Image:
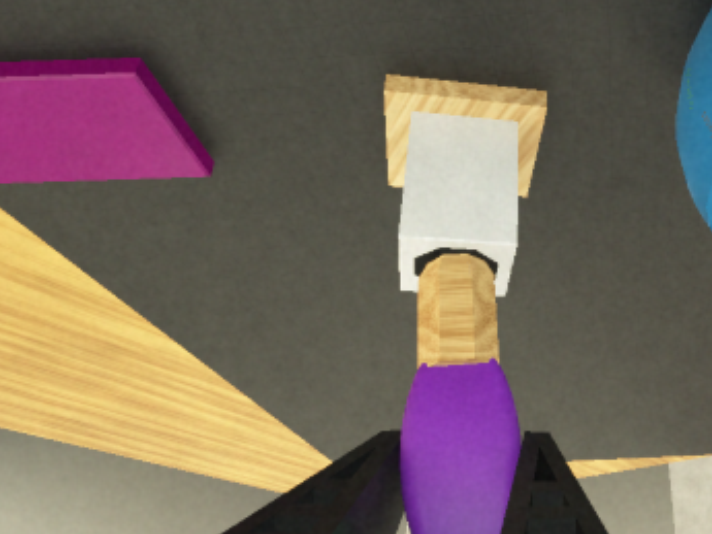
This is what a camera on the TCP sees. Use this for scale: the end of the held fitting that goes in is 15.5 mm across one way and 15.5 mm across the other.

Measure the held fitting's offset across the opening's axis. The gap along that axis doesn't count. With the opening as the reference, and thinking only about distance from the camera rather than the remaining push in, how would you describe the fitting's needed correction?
Further from the camera

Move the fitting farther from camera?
Yes

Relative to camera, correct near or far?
Far

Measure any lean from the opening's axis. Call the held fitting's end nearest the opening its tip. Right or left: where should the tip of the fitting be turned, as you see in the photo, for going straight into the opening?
right

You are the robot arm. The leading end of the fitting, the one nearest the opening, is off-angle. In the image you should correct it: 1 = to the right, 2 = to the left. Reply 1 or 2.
1

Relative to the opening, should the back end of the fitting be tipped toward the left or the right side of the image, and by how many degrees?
Toward the left side, 4 degrees
